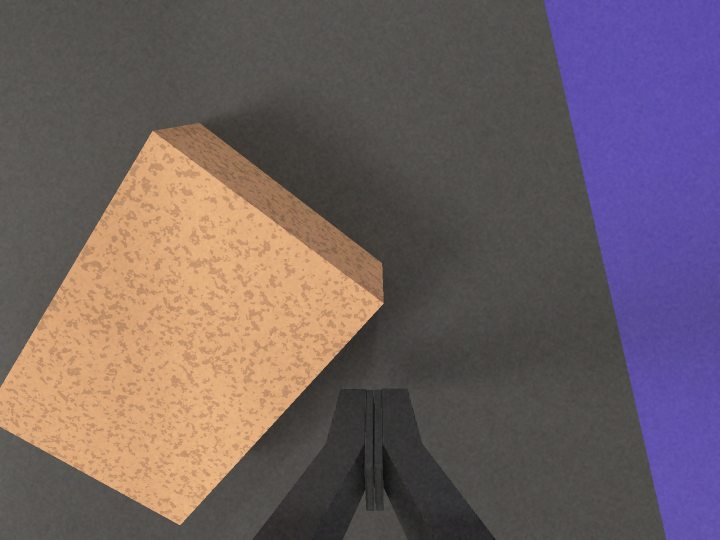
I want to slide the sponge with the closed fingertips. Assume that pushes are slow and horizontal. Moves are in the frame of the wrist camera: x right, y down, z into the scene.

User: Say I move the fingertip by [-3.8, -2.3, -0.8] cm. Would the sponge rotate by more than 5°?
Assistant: Yes
